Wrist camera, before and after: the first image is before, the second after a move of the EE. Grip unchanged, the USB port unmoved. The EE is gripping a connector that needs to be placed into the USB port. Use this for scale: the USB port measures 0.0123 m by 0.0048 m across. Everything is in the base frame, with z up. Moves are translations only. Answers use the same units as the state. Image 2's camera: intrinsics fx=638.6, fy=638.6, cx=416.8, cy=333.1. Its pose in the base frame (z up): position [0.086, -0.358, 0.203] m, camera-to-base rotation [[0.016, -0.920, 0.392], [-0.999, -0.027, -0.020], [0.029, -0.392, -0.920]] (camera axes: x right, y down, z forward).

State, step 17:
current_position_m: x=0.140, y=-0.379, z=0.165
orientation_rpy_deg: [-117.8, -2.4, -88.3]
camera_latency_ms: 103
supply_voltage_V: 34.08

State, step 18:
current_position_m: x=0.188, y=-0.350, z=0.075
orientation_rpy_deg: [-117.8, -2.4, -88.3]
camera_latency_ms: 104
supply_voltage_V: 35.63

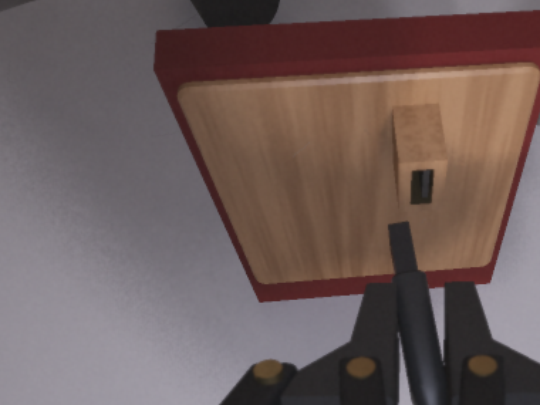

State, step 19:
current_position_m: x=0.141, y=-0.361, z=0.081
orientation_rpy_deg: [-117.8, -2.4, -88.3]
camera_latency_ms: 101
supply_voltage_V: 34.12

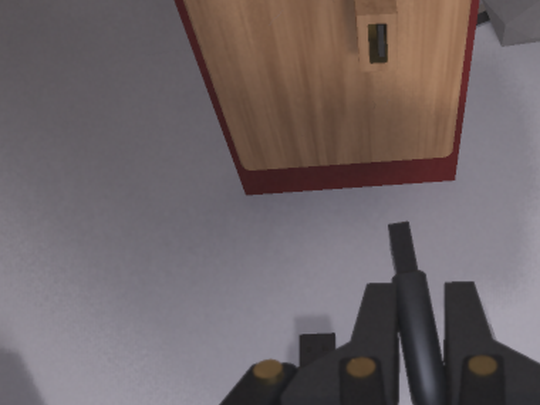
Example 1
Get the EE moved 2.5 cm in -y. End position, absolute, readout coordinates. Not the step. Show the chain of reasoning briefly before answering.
Now at x=0.141, y=-0.361, z=0.081
Move by x=0.000, y=-0.025, z=0.000
x: 0.141 + 0.000 = 0.141
y: -0.361 - 0.025 = -0.386
z: 0.081 + 0.000 = 0.081
So: x=0.141, y=-0.386, z=0.081
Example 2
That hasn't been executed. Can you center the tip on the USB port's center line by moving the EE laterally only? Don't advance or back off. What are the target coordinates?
x=0.141, y=-0.361, z=0.081
